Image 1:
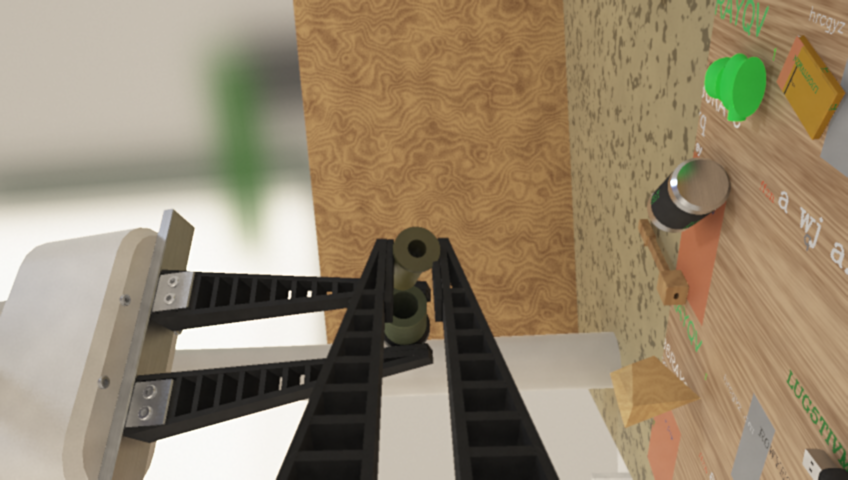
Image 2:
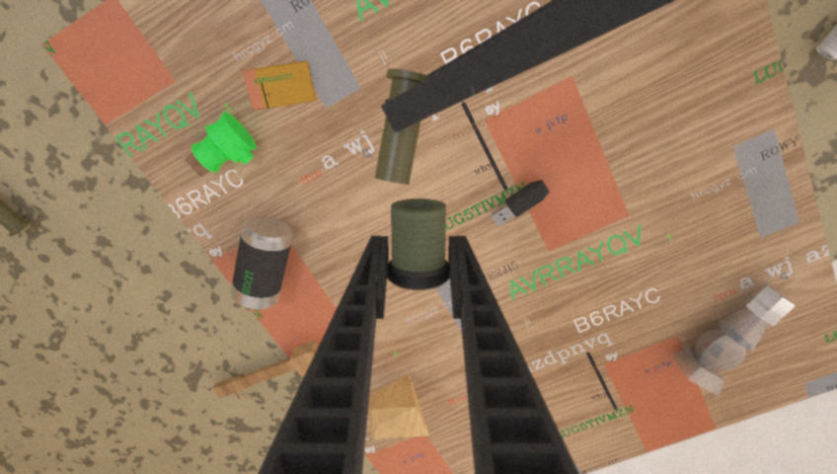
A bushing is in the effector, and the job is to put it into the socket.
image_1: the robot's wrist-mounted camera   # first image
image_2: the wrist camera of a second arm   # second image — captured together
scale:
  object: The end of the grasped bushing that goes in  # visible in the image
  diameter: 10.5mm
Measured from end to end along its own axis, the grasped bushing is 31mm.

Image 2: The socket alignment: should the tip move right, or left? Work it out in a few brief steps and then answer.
Tip at (391, 181), socket at (418, 205)
Gap along the axis ≈ 7.4 mm
Pushed straight in, it lands at (392, 205)
Its miss has a component of 26.2 px left
Scale that way ≈ 3.33 px/mm
Offset = 26.2 / 3.33 = 7.9 mm
=> Right
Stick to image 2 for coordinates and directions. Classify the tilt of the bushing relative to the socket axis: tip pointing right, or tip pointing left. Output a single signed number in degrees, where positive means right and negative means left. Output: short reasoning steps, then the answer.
Tip at (391, 181)
30 mm back along its center line: (410, 78)
If it were straight, that would be at (390, 75)
The difference has a component of 20.3 px right
At about 3.53 px/mm, that's 20.3 / 3.53 = 5.8 mm
Its back end leans asin(5.8 / 30) = 11° that way, so its tip points left
=> -11
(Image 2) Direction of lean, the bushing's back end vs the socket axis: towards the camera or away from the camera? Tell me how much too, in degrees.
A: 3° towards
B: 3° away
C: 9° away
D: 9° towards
C
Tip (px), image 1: (402, 275)
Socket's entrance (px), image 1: (403, 305)
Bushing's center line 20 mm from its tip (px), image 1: (411, 259)
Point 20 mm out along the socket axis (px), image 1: (402, 280)
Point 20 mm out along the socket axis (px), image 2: (418, 138)
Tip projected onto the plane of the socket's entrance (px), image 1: (402, 284)
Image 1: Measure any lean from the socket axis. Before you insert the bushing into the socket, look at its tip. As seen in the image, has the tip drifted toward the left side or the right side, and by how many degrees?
The left side, 9 degrees
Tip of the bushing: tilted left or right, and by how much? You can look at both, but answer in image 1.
Left by 9°
